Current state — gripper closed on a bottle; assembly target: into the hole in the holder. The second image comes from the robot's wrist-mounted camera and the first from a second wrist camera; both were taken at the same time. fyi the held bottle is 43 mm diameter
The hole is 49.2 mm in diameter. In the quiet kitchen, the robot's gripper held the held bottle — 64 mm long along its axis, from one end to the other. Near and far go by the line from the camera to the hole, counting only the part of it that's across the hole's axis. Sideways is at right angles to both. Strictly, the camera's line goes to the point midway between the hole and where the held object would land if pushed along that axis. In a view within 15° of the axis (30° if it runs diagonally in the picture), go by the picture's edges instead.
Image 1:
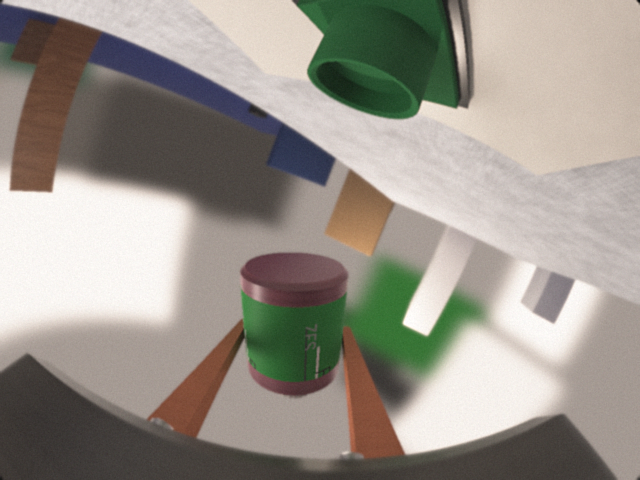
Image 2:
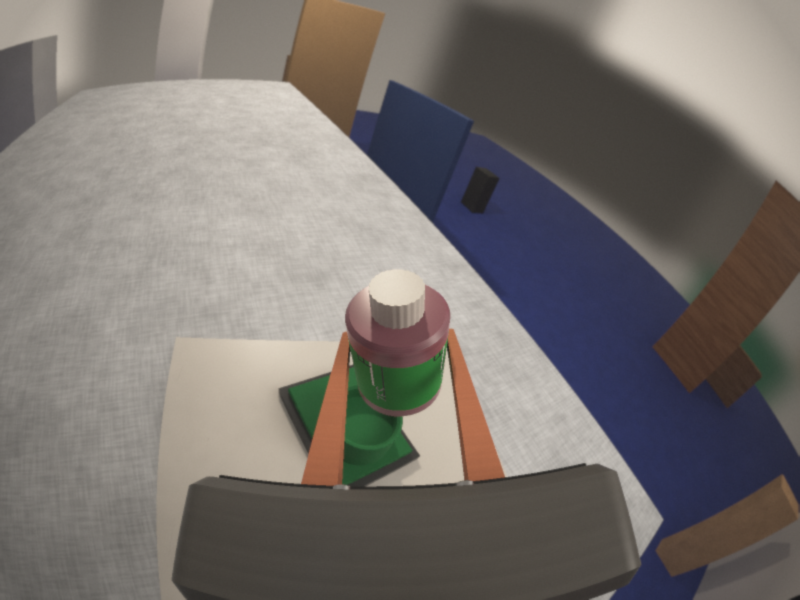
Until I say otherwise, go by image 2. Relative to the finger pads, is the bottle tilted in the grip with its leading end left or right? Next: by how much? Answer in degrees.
0.0 deg
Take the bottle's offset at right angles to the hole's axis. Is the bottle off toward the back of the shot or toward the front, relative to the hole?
Toward the front
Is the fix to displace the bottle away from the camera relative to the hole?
Yes
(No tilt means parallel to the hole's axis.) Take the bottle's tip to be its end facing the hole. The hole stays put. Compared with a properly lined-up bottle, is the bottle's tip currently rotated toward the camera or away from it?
The tip is rotated 7.2° away from the camera.
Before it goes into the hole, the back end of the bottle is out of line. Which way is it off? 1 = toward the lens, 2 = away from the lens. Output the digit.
1
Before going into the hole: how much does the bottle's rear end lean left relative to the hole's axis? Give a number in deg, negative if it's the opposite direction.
16.4
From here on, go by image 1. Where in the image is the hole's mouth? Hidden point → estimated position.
(361, 92)
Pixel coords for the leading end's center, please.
(294, 264)
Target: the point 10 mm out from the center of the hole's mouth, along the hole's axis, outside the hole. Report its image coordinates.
(355, 109)
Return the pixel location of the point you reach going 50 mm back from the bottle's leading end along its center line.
(293, 363)
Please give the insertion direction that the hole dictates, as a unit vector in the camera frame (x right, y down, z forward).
[0.36, -0.91, -0.20]
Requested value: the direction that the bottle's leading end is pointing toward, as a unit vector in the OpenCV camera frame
[0.05, -0.98, -0.20]
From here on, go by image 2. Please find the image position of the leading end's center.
(399, 381)
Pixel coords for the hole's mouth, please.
(366, 414)
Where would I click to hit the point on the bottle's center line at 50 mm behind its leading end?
(397, 312)
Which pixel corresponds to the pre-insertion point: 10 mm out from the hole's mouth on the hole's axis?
(369, 408)
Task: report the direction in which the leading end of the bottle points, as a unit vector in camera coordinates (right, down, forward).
[0.02, 0.74, 0.68]
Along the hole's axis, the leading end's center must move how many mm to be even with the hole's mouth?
83.5 mm
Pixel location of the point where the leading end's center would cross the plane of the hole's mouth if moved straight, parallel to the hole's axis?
(365, 444)
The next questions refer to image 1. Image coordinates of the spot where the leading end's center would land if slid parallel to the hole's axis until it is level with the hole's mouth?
(370, 70)
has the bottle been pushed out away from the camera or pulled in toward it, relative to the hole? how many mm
pulled in toward the camera, 24.3 mm
